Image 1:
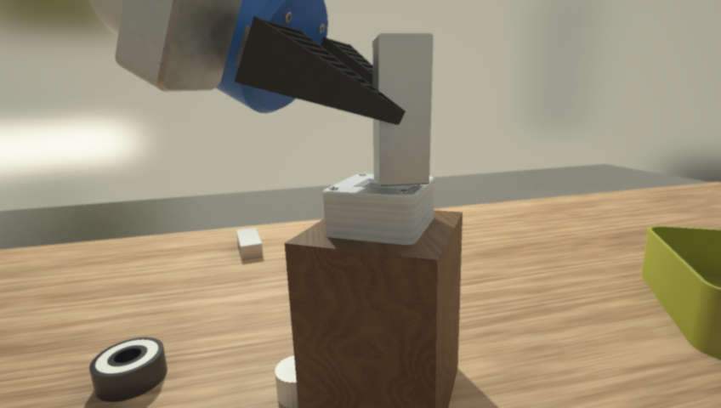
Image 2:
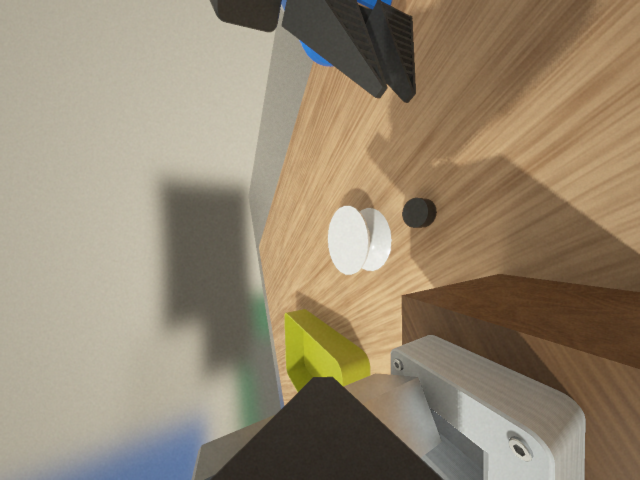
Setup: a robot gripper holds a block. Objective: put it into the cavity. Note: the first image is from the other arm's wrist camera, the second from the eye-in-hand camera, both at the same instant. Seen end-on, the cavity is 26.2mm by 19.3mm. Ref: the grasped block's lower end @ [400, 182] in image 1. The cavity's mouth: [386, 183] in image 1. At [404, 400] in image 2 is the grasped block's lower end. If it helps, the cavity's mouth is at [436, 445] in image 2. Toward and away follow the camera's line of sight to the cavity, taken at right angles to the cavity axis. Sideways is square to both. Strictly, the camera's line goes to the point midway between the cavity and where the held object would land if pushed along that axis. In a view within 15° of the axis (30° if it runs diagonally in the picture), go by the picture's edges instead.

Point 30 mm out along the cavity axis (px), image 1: [385, 126]
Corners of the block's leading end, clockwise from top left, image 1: [375, 179], [418, 178], [427, 184], [380, 186]
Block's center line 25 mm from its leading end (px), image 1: [400, 132]
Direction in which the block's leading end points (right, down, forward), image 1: [0.02, 0.97, 0.25]
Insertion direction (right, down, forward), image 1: [0.03, 0.97, 0.25]
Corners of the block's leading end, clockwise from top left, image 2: [378, 374], [418, 378], [440, 436], [392, 420]
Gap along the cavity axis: 3.1 mm
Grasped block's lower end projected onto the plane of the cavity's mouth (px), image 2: [410, 397]
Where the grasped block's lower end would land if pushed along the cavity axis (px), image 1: [400, 188]

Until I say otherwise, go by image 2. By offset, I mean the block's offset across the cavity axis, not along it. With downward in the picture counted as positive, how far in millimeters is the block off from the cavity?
-14.0 mm

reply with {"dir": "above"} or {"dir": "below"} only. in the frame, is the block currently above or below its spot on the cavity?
{"dir": "above"}

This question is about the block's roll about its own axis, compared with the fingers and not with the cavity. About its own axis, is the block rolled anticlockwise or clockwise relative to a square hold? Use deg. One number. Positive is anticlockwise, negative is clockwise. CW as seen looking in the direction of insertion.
28

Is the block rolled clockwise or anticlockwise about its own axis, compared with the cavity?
Anticlockwise

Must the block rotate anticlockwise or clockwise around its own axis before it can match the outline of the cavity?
Clockwise

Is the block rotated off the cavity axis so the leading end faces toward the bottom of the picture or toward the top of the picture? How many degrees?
1° down

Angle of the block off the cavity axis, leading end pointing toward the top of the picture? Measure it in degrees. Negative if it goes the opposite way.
-1

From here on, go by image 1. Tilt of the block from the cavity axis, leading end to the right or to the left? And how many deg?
1° left

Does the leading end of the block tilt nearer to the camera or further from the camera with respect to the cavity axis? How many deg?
0°
